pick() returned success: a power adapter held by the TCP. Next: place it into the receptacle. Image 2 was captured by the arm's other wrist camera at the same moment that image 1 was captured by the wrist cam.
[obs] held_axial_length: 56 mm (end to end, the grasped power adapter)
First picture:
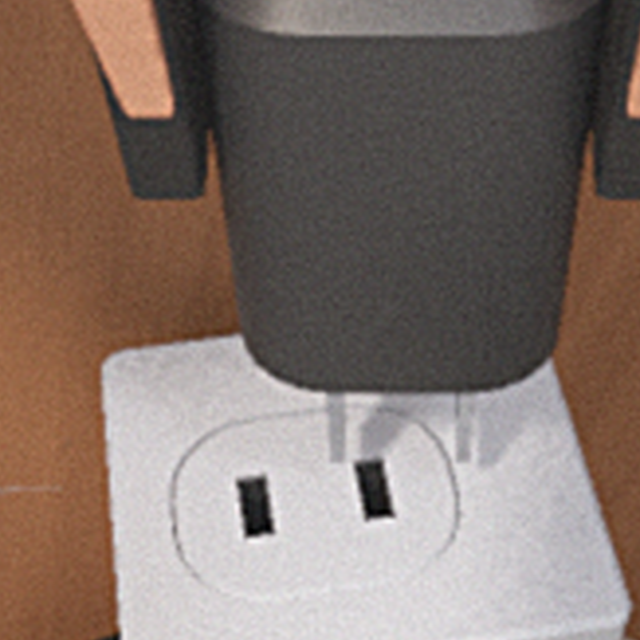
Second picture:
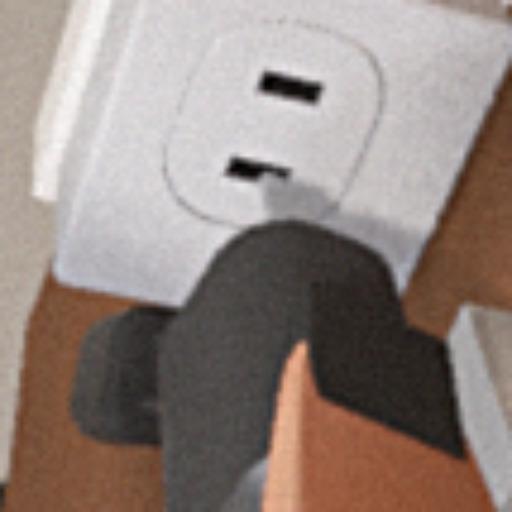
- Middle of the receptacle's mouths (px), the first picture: (314, 497)
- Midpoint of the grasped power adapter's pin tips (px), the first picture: (400, 442)
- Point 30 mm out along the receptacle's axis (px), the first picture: (295, 288)
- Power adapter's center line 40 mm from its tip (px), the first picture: (400, 107)
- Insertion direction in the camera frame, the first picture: [0.00, 0.53, 0.85]
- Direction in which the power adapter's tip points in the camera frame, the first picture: [0.00, 0.53, 0.85]
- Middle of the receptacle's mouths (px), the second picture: (273, 131)
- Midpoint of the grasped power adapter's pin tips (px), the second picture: (259, 222)
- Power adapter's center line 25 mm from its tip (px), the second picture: (281, 357)
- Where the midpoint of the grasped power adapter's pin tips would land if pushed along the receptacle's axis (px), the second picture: (254, 192)
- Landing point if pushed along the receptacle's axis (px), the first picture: (400, 480)
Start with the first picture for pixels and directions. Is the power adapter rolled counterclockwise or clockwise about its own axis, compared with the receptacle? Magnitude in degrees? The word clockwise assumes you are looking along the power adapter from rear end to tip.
Clockwise, 10.2 deg
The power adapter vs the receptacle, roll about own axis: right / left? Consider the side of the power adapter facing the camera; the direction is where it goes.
Left
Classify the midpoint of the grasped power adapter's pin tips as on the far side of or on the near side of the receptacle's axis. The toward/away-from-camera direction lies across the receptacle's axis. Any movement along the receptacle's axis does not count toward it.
Far side
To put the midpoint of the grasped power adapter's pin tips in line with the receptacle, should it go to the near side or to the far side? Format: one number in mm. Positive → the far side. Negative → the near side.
-2
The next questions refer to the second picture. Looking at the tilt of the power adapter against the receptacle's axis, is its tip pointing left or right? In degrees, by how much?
0.0 deg
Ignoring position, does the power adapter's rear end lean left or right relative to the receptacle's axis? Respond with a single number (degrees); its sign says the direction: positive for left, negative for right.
0.0
